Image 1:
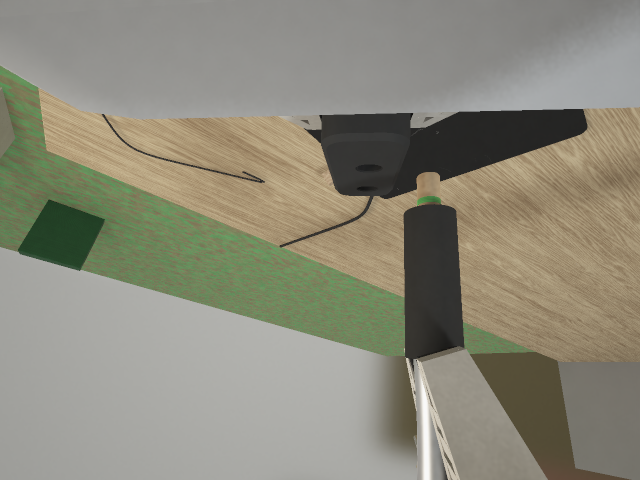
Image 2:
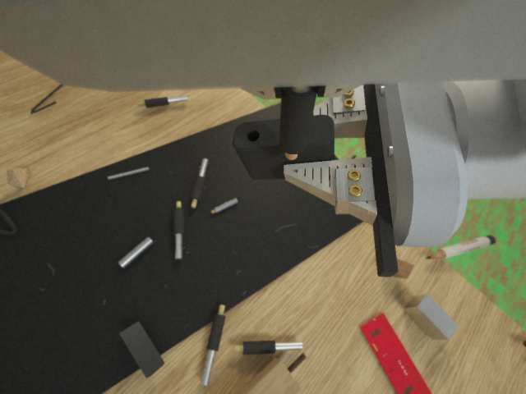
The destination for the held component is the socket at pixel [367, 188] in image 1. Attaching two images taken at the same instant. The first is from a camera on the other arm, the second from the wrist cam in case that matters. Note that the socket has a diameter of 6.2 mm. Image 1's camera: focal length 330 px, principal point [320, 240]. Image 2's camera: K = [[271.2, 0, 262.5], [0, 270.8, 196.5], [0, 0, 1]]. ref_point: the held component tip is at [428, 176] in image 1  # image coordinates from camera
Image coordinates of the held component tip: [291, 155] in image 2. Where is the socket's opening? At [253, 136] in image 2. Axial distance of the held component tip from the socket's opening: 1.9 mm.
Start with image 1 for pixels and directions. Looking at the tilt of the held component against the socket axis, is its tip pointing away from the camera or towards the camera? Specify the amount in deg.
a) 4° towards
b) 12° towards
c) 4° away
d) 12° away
d

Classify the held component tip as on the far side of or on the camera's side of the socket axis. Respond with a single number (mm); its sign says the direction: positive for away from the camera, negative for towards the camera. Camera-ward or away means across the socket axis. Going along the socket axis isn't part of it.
-18.8

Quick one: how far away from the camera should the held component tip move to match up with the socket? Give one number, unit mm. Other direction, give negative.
18.8

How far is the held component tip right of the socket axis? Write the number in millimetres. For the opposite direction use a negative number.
16.1

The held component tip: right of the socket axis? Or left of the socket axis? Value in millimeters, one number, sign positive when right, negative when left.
16.1

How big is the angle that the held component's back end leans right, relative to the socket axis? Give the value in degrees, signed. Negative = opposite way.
1

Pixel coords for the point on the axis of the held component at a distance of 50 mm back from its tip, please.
[435, 401]

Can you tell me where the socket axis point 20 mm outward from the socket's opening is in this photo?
[366, 253]

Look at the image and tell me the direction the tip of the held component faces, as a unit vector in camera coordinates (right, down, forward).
[0.06, -0.96, 0.28]

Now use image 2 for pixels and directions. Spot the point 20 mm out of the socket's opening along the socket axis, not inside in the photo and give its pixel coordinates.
[241, 108]

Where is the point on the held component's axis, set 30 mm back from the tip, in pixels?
[297, 109]

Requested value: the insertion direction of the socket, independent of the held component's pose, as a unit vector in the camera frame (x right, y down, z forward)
[0.23, 0.41, 0.88]

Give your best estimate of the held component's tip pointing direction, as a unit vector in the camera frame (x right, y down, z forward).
[0.03, 0.41, 0.91]

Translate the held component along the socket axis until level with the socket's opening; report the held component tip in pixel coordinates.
[291, 157]

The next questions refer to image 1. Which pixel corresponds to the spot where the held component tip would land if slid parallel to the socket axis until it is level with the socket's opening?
[428, 169]
